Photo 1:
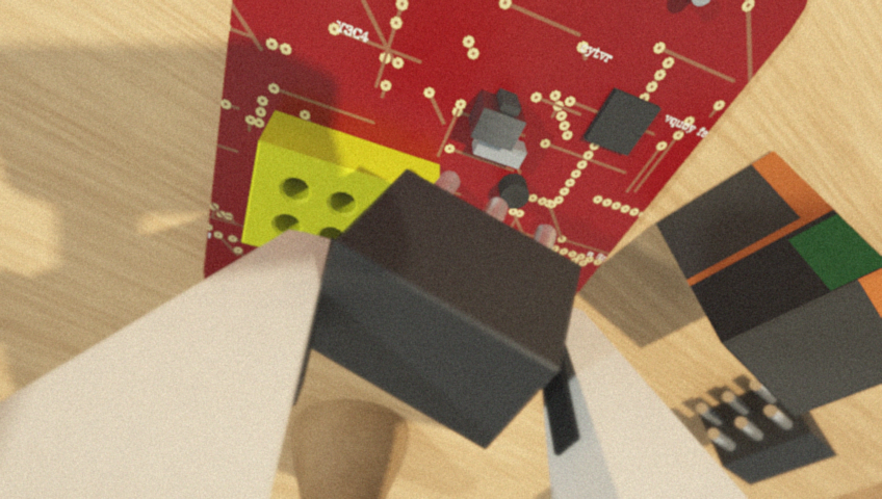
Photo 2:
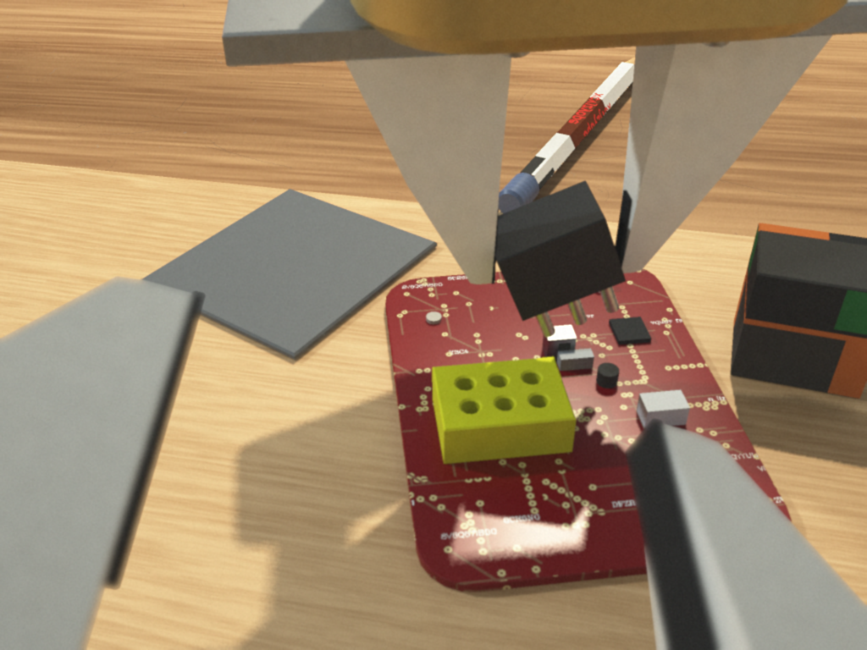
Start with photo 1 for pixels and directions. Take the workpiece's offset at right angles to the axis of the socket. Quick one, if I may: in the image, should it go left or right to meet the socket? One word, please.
left

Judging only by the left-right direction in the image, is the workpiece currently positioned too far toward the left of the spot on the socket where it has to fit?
No

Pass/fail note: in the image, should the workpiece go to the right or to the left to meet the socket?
To the left

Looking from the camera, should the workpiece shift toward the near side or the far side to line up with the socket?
Far side

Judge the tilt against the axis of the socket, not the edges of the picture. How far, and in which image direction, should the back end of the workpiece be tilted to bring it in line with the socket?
21° to the right

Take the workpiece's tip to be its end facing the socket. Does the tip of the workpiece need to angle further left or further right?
Further left

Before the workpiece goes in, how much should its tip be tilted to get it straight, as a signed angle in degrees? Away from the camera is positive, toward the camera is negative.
-6°

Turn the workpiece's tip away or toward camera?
toward

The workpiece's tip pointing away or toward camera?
away
